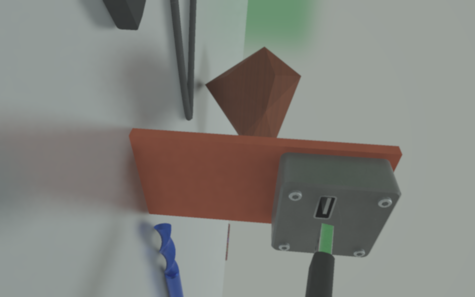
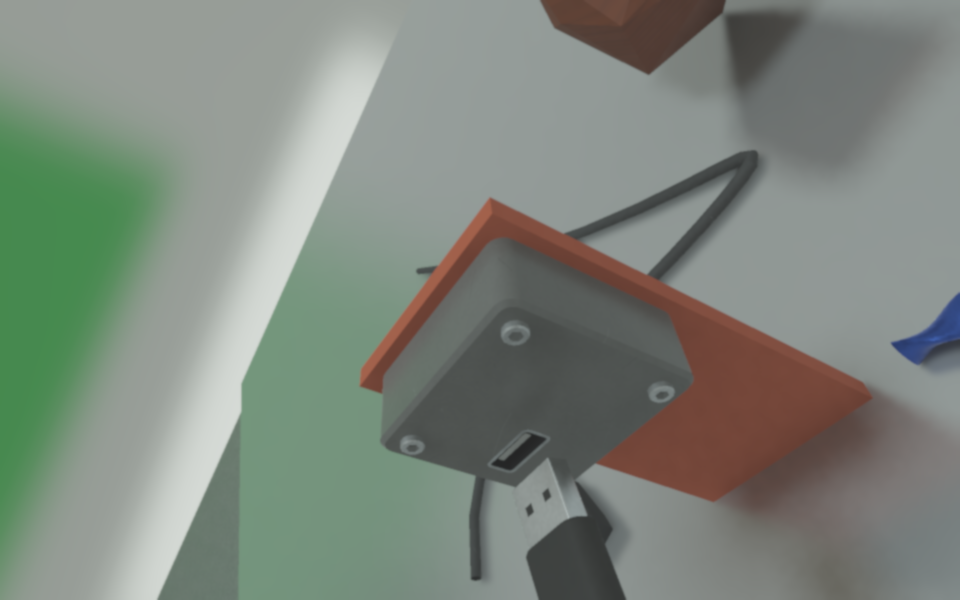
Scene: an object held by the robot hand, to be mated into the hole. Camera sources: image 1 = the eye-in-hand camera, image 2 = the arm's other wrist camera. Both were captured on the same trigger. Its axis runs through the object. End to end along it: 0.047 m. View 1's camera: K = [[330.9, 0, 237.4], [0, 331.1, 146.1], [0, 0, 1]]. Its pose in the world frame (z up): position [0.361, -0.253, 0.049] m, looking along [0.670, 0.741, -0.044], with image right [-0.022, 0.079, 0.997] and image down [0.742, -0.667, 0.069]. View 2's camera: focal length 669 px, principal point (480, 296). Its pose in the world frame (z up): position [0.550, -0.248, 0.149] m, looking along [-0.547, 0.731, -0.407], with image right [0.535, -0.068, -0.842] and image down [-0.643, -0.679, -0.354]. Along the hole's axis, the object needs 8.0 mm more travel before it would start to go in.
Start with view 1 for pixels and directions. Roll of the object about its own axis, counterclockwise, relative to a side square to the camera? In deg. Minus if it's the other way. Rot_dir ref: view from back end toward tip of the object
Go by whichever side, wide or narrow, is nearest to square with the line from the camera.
-8
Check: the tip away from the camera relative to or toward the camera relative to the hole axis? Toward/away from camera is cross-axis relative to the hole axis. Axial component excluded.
Away
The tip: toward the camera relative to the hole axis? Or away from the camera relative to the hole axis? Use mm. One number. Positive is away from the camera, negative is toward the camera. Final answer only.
+5
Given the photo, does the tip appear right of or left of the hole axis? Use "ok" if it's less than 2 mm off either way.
ok
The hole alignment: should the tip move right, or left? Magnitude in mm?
1 mm right
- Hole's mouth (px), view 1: (324, 207)
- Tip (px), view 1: (324, 233)
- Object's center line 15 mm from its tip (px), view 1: (320, 270)
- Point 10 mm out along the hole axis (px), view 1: (328, 230)
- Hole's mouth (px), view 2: (518, 451)
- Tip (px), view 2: (538, 475)
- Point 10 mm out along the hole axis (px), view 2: (524, 497)
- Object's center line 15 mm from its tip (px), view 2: (564, 553)
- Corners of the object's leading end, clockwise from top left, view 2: (510, 491), (547, 456), (566, 458), (529, 492)
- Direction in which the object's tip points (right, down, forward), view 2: [-0.25, -0.71, 0.66]
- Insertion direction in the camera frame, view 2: [-0.07, -0.68, 0.73]
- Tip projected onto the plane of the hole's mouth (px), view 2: (532, 439)
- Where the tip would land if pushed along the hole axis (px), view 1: (322, 215)
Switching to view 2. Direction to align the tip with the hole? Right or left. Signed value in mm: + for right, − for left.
-3
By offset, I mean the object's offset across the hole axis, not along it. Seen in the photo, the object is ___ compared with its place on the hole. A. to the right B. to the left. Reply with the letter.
A
